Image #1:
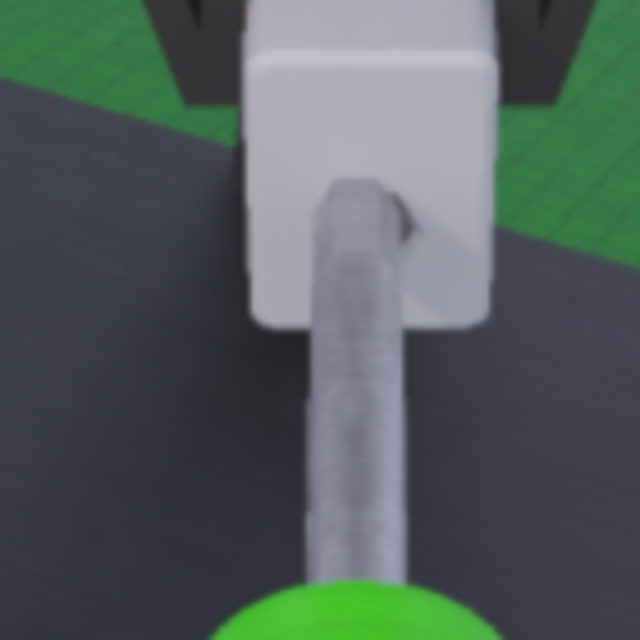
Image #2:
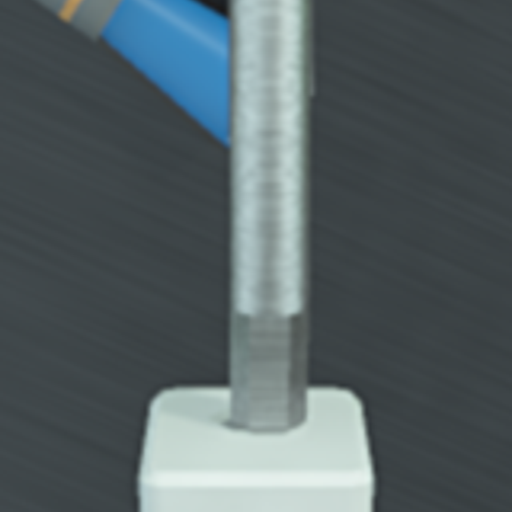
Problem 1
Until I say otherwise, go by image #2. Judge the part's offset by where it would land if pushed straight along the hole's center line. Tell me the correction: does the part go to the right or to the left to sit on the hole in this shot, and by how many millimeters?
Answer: To the left, 1 millimeter

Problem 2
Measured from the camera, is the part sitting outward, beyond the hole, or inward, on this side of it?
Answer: Inward

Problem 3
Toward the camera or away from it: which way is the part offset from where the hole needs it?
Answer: Toward

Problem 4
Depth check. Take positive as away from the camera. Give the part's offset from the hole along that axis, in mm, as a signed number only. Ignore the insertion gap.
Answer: -3
